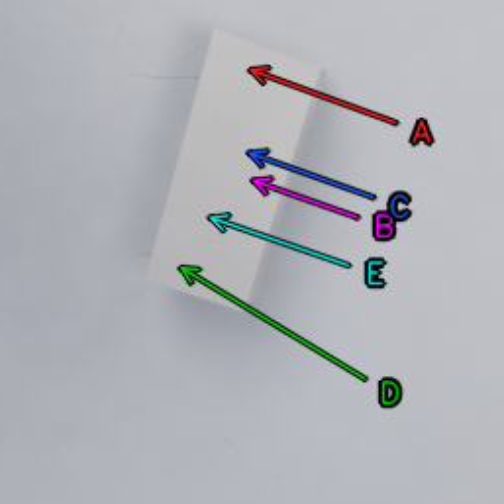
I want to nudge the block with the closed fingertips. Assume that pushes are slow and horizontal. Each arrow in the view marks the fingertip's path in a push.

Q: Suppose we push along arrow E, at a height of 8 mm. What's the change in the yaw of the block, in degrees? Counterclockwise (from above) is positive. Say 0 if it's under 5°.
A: -36
